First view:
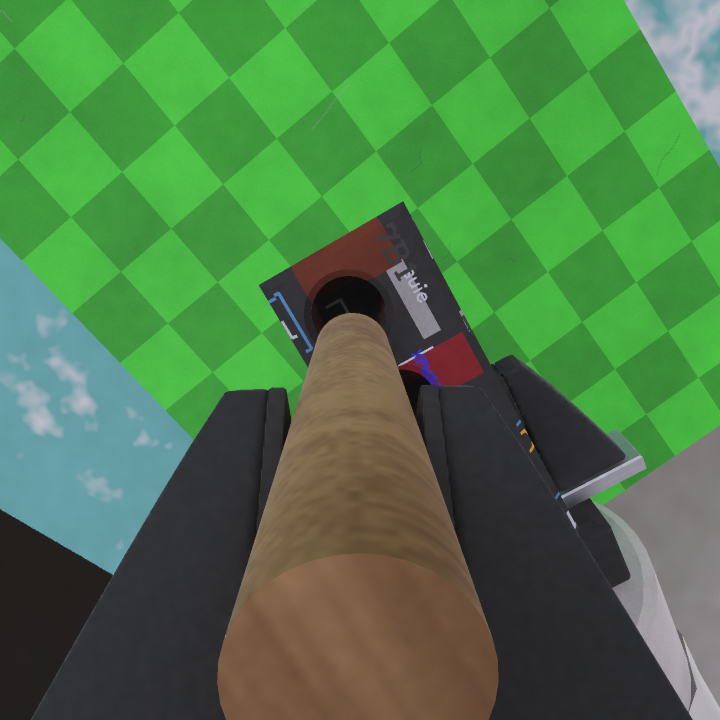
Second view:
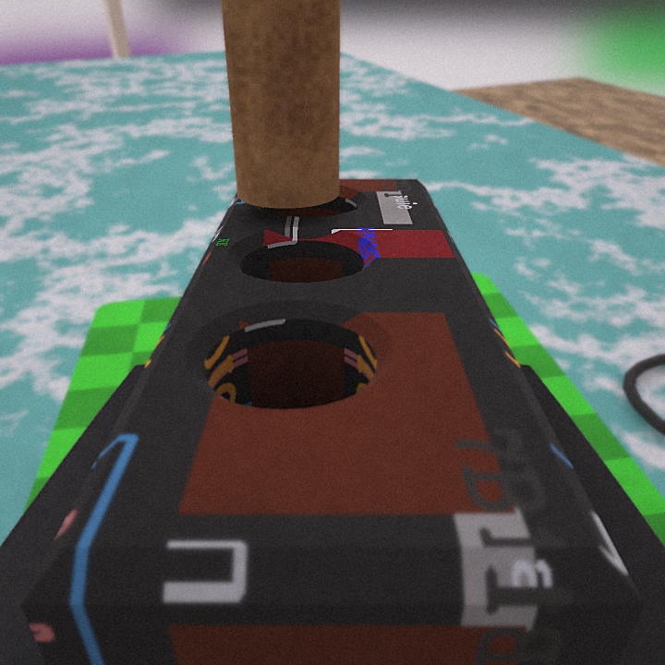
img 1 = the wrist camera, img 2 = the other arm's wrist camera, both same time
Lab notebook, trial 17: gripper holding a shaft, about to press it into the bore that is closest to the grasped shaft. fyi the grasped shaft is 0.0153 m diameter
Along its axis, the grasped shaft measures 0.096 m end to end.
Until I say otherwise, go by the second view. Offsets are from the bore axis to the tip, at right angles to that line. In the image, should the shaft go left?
No
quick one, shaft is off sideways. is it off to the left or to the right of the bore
to the left
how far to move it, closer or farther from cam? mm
farther, 6.2 mm
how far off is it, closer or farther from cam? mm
closer, 6.2 mm
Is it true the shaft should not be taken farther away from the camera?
No
